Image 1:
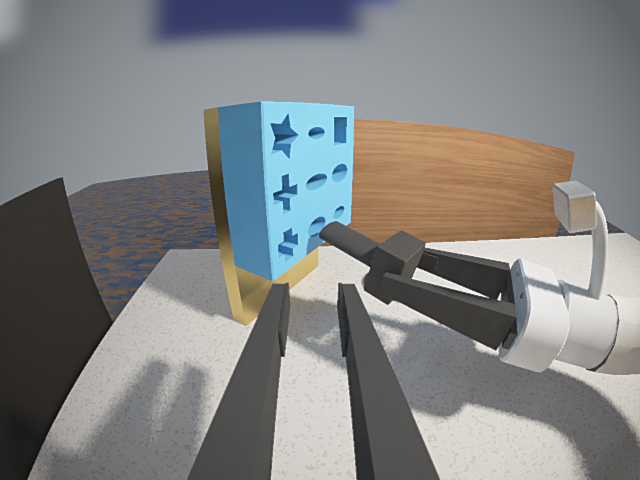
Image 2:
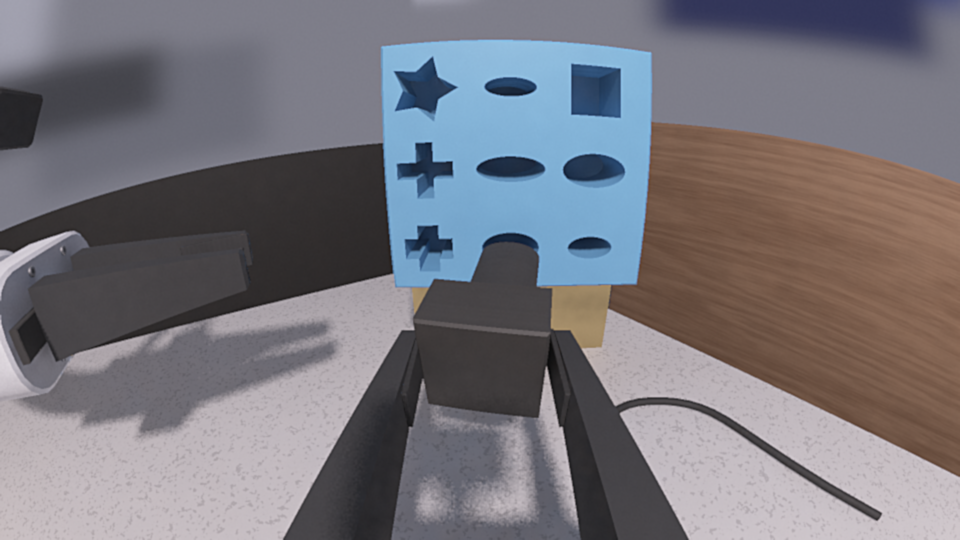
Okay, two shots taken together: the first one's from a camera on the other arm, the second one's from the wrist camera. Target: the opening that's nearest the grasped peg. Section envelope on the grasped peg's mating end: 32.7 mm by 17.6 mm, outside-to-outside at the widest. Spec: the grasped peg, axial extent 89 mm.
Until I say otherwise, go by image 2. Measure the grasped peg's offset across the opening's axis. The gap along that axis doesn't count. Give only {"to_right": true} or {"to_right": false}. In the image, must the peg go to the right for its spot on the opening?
{"to_right": true}
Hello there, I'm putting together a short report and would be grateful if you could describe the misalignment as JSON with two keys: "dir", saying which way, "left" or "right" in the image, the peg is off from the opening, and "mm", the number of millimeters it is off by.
{"dir": "left", "mm": 1.1}
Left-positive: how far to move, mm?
-1.1 mm
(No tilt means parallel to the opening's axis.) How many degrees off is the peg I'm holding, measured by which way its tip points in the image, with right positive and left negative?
12°
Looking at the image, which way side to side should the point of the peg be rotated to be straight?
Left
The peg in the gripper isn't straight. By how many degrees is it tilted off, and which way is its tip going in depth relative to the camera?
8°, tip toward the camera
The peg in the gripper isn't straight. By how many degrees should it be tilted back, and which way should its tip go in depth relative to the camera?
8°, tip away from the camera
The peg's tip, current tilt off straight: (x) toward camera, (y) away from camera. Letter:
x
